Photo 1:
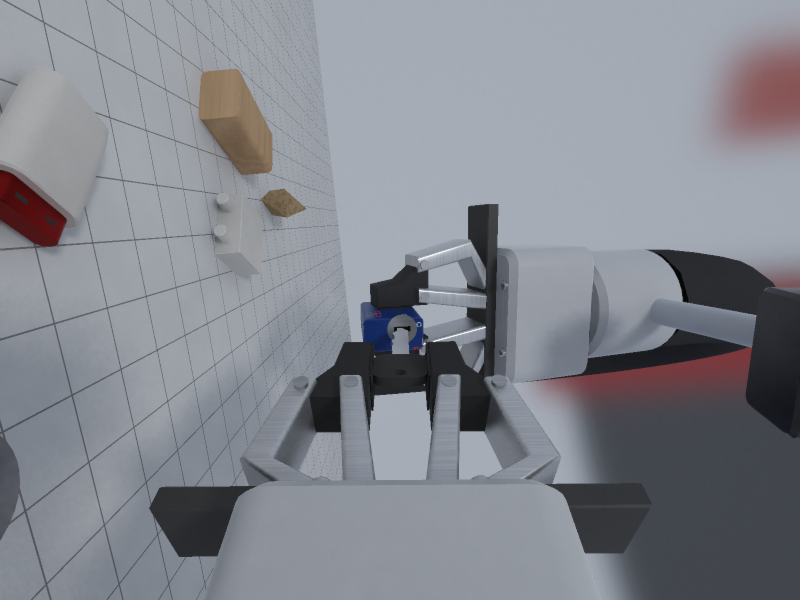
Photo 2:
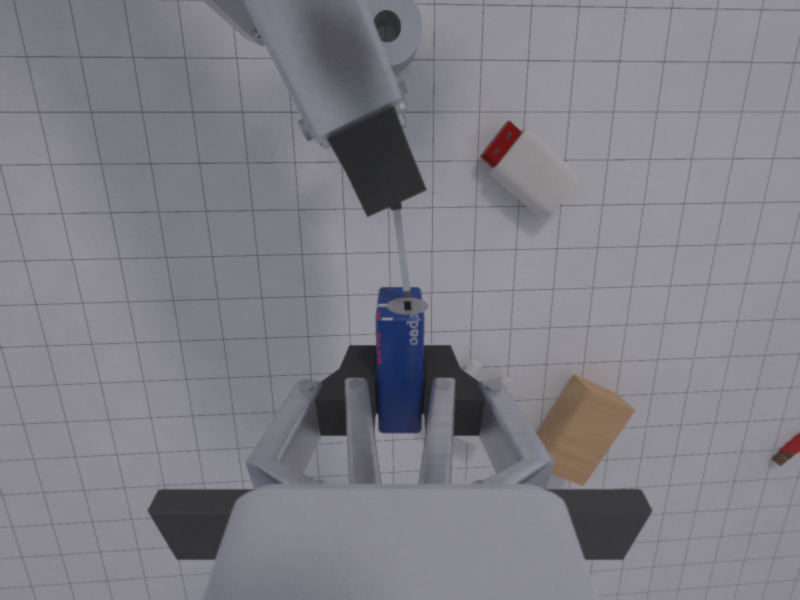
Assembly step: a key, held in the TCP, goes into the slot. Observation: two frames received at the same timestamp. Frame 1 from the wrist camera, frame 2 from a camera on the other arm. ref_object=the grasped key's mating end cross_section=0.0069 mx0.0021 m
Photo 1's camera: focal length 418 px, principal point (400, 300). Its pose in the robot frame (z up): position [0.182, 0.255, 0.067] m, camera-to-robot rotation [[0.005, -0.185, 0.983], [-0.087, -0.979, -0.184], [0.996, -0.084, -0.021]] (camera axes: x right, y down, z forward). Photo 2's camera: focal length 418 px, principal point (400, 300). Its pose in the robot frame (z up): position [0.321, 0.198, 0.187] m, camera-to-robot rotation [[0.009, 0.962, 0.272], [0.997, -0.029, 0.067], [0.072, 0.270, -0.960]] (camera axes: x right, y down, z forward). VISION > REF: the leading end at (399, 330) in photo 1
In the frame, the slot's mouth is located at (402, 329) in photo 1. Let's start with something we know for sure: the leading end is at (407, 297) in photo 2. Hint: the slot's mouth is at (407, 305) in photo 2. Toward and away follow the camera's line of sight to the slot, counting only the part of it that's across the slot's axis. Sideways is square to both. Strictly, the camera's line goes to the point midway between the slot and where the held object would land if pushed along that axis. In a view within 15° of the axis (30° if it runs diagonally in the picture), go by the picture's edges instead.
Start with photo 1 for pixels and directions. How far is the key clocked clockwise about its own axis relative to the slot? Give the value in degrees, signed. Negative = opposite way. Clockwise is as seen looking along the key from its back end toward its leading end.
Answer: 0

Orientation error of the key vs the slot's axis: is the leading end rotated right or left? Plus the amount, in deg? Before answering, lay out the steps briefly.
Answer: Leading end at (399, 330)
30 mm back along its center line: (399, 361)
If it were straight, that would be at (410, 351)
The difference has a component of 13.7 px left
At about 2.8 px/mm, that's 13.7 / 2.8 = 4.9 mm
Its back end leans asin(4.9 / 30) = 9° that way, so its leading end points right
Final answer: Right, 9°

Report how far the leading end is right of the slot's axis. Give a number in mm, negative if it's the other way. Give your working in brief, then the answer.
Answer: Leading end at (399, 330), slot at (402, 329)
Gap along the axis ≈ 2.3 mm
Pushed straight in, it lands at (399, 329)
Its miss has a component of 2.8 px left
Scale that way ≈ 2.31 px/mm
Offset = 2.8 / 2.31 = 1.2 mm
Final answer: -1.2

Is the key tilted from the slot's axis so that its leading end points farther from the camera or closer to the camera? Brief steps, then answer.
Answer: Leading end at (399, 330)
30 mm back along its center line: (399, 361)
If it were straight, that would be at (410, 351)
The difference has a component of 4.8 px farther from the camera
At about 2.66 px/mm, that's 4.8 / 2.66 = 1.8 mm
Its back end leans asin(1.8 / 30) = 3° that way, so its leading end points closer to the camera
Final answer: Closer

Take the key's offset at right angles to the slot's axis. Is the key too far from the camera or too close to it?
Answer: Too close to the camera, by 0.7 mm.
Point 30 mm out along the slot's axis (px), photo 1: (412, 349)
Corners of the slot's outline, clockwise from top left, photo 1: (393, 326), (410, 326), (410, 331), (394, 332)
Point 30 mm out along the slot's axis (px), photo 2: (408, 208)
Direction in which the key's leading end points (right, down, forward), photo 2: [0.13, 0.95, 0.28]
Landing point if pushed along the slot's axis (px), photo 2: (407, 304)
